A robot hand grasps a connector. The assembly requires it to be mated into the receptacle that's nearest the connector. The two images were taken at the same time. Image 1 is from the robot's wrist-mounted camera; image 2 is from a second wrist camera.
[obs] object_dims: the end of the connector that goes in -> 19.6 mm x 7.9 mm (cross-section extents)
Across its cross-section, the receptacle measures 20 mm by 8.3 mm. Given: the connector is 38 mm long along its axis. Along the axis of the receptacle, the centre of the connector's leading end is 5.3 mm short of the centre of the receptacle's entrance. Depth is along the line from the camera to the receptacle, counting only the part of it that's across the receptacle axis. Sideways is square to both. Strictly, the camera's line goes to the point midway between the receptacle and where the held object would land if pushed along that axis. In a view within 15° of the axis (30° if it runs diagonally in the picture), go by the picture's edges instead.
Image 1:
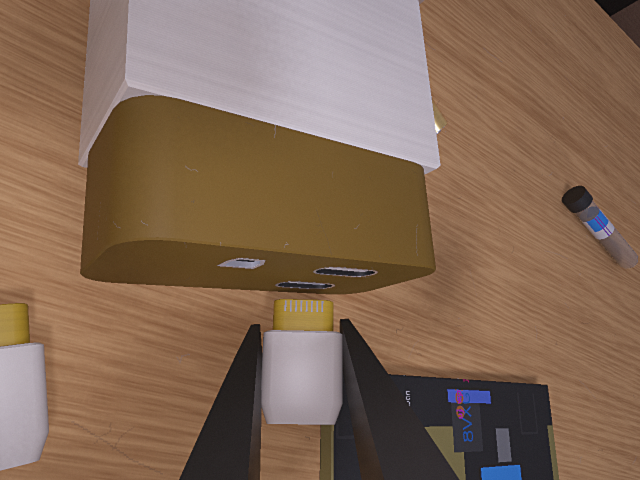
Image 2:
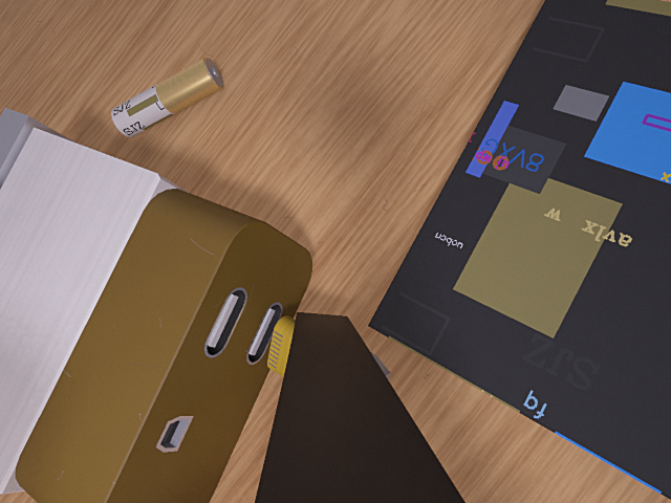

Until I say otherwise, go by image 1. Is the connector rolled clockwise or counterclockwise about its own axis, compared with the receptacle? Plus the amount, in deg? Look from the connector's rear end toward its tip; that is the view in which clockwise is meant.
Counterclockwise, 32°
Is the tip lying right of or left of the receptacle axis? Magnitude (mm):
Left, 0.9 mm
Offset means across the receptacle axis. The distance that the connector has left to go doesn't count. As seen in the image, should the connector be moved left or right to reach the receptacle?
Right
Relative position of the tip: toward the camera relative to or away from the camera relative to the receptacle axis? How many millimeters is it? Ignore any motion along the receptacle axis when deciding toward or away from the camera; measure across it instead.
Away, 0.3 mm
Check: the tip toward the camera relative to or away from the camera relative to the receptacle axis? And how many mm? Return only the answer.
Away, 0.3 mm
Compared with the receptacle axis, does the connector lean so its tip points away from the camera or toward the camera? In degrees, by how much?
Away, 3°
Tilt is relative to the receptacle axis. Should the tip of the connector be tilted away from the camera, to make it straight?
No
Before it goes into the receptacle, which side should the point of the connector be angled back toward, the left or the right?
It should be angled back toward the left.
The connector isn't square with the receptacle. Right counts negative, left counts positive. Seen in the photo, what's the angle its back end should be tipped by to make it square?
-4°
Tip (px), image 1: [303, 301]
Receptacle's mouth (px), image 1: [305, 285]
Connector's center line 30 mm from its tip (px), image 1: [301, 397]
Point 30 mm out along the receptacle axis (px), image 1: [310, 379]
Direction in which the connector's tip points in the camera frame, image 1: [0.01, -0.95, 0.32]
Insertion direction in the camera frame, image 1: [-0.06, -0.96, 0.27]
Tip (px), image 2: [278, 341]
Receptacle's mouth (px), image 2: [265, 333]
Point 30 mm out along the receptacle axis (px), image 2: [343, 373]
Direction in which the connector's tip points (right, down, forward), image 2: [-0.79, -0.40, 0.47]
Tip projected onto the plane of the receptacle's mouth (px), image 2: [265, 335]
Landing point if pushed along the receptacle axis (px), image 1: [303, 285]
